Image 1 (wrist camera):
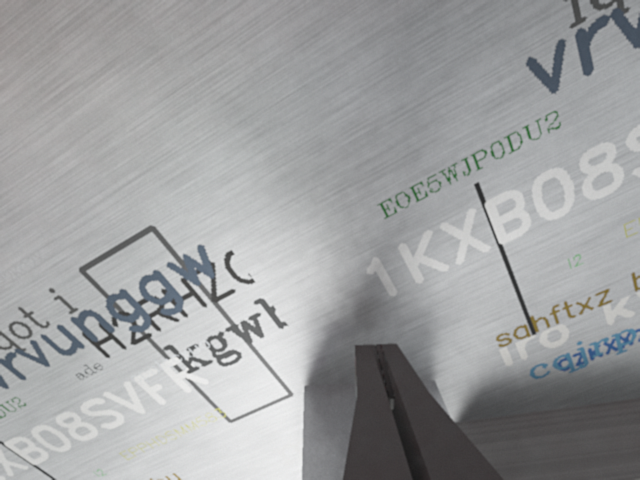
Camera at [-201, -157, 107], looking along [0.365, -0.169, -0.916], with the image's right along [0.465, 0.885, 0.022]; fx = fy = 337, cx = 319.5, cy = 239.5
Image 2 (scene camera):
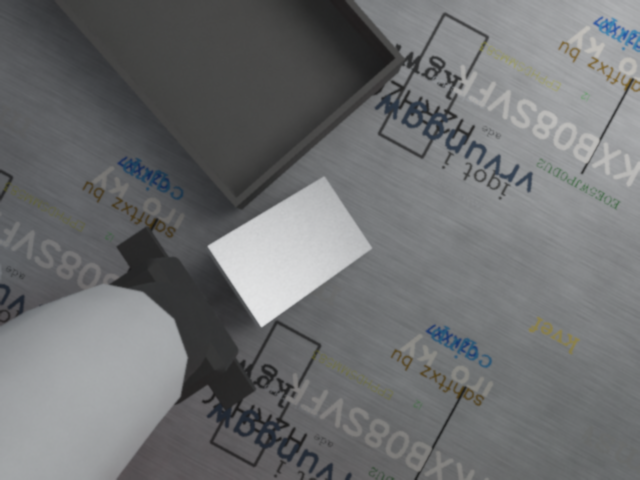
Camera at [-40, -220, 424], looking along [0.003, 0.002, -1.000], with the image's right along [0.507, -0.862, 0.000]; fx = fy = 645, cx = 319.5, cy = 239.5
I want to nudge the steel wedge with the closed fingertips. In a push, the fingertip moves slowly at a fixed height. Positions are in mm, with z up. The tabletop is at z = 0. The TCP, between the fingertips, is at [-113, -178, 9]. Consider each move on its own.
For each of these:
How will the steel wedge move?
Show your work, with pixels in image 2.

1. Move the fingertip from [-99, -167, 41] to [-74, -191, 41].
Center of mass: [277, 258]
Path: [193, 283] to [248, 268]
Looking along the push, its line passes 1 mm right of the center of mass.
That leaves almost no lever to turn it.
Answer: It slides along with almost no turn.

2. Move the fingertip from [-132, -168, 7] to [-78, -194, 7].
Center of mass: [277, 258]
Path: [178, 325] to [255, 273]
The line of the push goes through the center of mass.
That leaves almost no lever to turn it.
Answer: It slides along with almost no turn.
